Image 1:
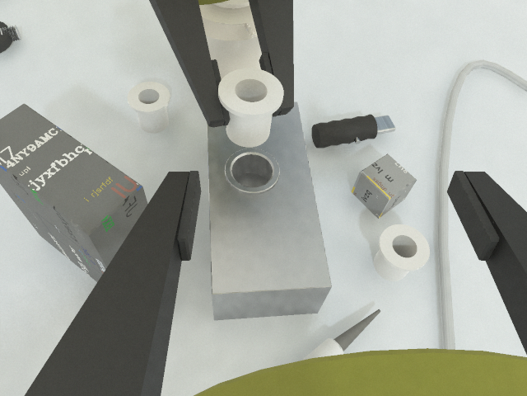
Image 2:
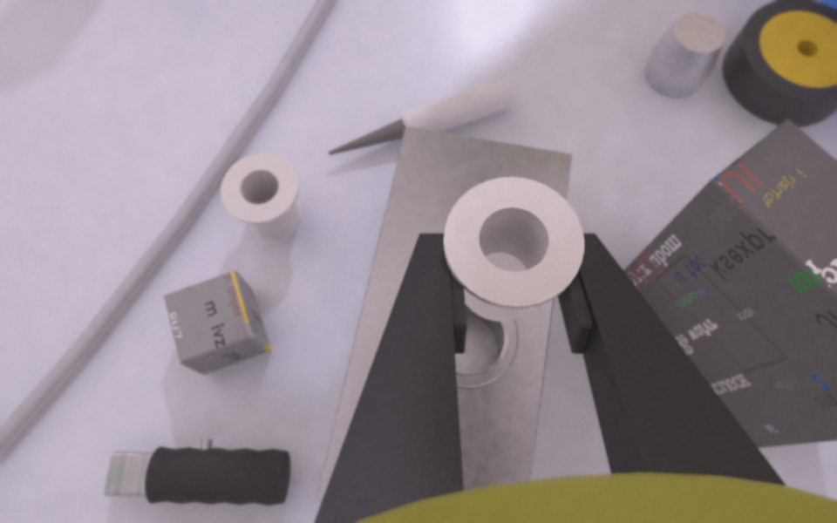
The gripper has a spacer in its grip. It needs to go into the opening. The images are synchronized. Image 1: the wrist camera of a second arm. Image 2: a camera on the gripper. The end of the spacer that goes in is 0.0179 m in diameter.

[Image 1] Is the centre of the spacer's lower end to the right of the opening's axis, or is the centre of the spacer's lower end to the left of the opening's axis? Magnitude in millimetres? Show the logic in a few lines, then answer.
Lower end at [248, 130], opening at [252, 169]
Gap along the axis ≈ 33.8 mm
Pushed straight in, it lands at [245, 177]
Its miss has a component of 6.4 px to the left
Scale that way ≈ 2.09 px/mm
Offset = 6.4 / 2.09 = 3.1 mm
=> 3.1 mm left
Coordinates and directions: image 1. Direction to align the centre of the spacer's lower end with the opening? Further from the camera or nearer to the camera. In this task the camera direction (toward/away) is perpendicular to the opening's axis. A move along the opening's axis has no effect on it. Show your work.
Image 1: lower end at [248, 130], opening at [252, 169]
Image 2: lower end at [500, 279], opening at [467, 335]
Let g be the gap along the axis, d the offset away from image 1's camera, and s the offset to the right in image 1
s ≈ -3.1 mm
In image 1 it looks 15.8 mm out along the axis: 0.59 g + 0.81 d + 0.01 s = 15.8
In image 2 it looks 13.1 mm out along the axis: 0.24 g - 0.97 d + 0.01 s = 13.1
Solving: g = 33.9 mm, d = -5.1 mm
=> Further
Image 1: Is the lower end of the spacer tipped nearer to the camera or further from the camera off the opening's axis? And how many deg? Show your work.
If it were straight, the spacer would be seen about 41° from end-on
It's seen about 41° from end-on
Its rear end leans 41 - 41 = 0°
=> 0 degrees
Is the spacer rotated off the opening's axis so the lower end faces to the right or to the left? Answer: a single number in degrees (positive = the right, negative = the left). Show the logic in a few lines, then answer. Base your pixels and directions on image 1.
Lower end at [248, 130]
20 mm back along its center line: [250, 94]
If it were straight, that would be at [250, 94]
The difference has a component of 0.8 px to the right
At about 2.69 px/mm, that's 0.8 / 2.69 = 0.3 mm
Its rear end leans asin(0.3 / 20) = 1° that way, so its lower end points to the left
=> -1
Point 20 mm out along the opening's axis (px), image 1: [254, 142]
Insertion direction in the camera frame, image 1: [-0.06, 0.55, 0.83]
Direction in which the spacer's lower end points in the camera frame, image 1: [-0.08, 0.55, 0.83]
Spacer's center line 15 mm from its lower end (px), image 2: [508, 253]
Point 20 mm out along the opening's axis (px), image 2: [473, 315]
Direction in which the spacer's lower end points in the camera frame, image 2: [0.02, 0.35, 0.94]
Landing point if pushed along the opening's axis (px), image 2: [484, 320]
